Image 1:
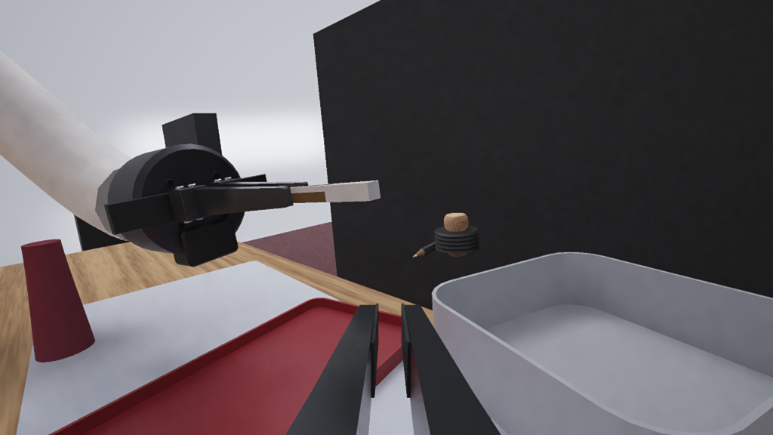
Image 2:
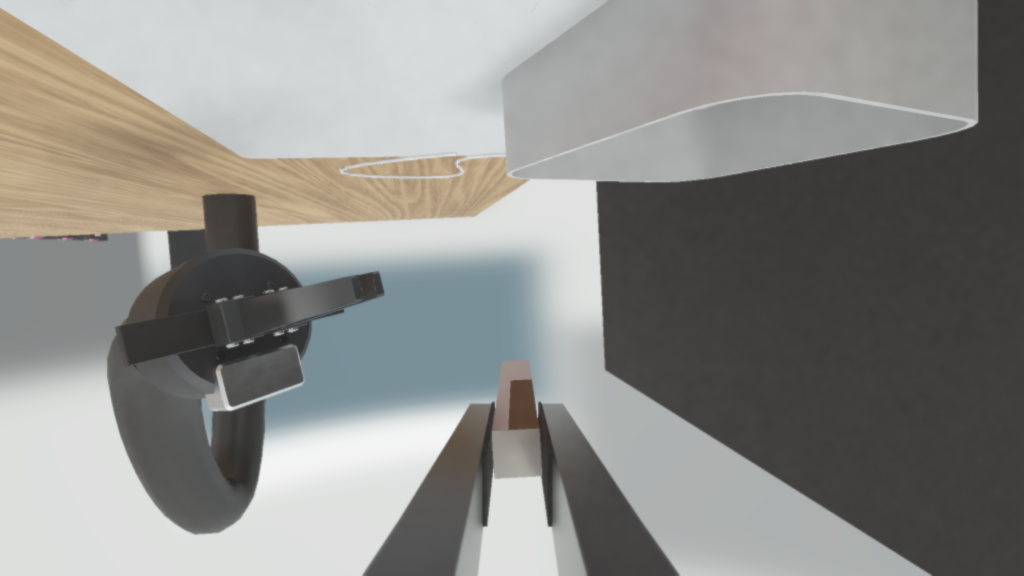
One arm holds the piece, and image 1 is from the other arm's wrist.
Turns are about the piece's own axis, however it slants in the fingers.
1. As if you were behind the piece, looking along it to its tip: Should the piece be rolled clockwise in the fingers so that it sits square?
yes
